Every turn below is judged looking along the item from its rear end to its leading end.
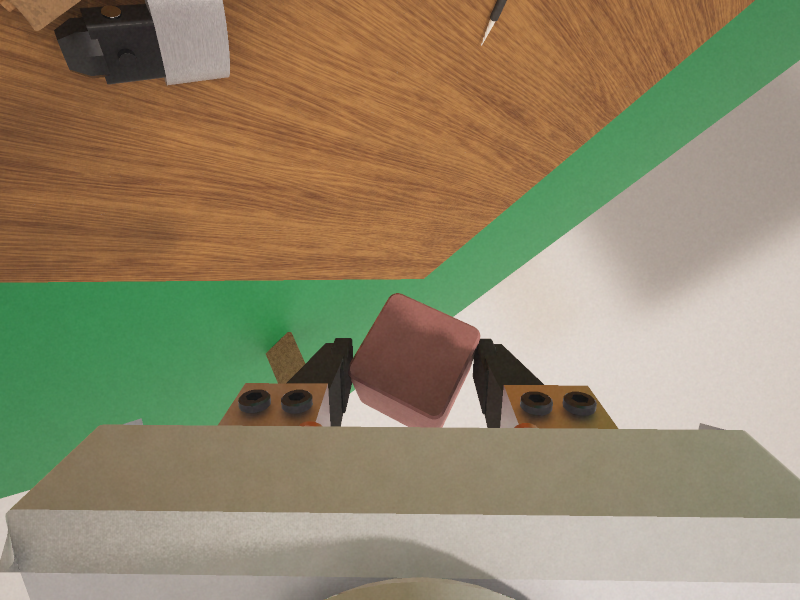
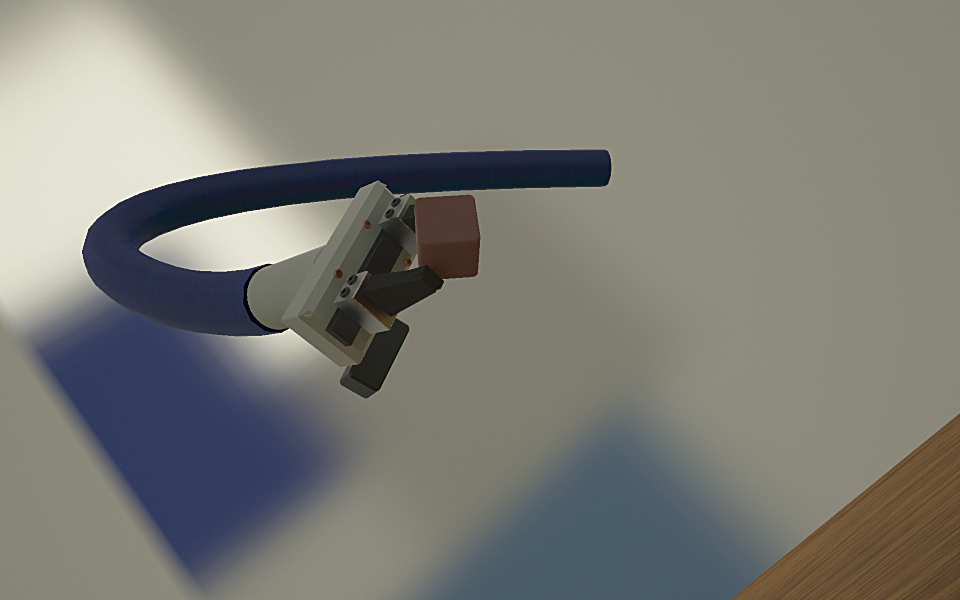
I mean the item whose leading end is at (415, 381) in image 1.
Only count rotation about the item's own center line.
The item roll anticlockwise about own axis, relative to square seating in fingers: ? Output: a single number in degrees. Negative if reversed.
-27
